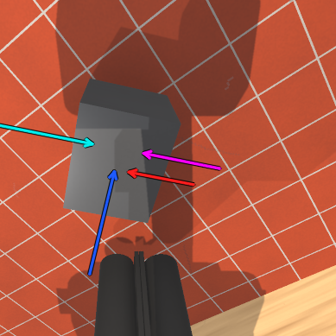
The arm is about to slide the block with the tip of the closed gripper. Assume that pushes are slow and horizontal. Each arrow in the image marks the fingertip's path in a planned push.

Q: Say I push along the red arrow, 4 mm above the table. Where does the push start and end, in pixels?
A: From (193, 184) to (128, 172)

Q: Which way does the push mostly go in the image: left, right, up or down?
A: left

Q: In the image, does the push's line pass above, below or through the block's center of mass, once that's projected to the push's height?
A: Below it

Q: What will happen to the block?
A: It slides, and turns clockwise by about 45° (seen from above).
